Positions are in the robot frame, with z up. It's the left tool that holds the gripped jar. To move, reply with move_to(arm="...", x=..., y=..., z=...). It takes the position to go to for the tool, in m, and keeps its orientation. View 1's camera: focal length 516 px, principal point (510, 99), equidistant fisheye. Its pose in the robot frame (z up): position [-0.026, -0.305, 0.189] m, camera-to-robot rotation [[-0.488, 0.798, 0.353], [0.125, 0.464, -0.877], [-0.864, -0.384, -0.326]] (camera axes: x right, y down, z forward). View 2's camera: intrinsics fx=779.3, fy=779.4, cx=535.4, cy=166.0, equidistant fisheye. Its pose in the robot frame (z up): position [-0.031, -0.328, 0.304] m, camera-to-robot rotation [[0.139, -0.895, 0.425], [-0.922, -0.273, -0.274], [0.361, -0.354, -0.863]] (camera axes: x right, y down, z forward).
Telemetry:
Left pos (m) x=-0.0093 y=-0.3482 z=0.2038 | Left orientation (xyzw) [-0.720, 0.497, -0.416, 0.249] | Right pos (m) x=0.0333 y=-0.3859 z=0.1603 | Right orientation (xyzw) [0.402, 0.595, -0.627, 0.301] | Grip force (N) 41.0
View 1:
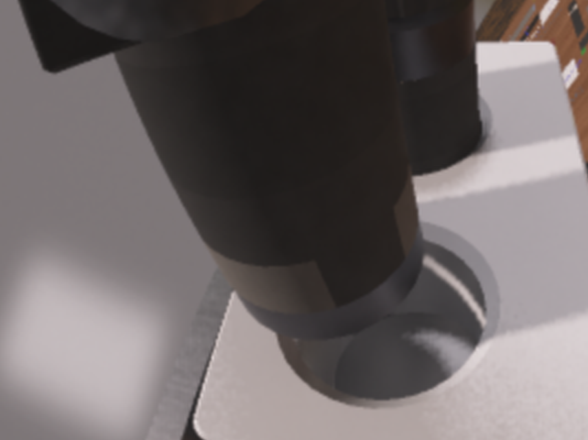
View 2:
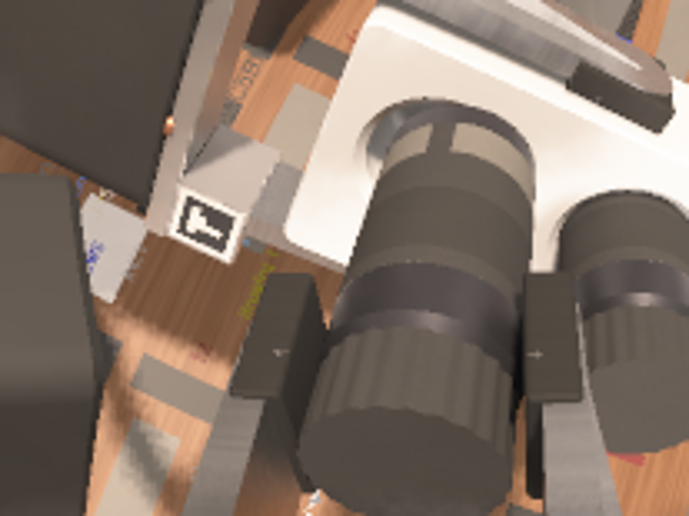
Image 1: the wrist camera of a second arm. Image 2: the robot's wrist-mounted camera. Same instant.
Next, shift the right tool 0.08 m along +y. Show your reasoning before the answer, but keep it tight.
Now at x=0.0333 y=-0.3859 z=0.1603
Move by x=0.0000 y=0.0800 z=0.0000
x: 0.0333 + 0.0000 = 0.0333
y: -0.3859 + 0.0800 = -0.3059
z: 0.1603 + 0.0000 = 0.1603
Answer: move_to(arm="right", x=0.0333, y=-0.3059, z=0.1603)
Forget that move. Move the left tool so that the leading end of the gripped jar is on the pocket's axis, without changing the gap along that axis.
move_to(arm="left", x=-0.0124, y=-0.3447, z=0.1977)
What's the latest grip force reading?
41.0 N
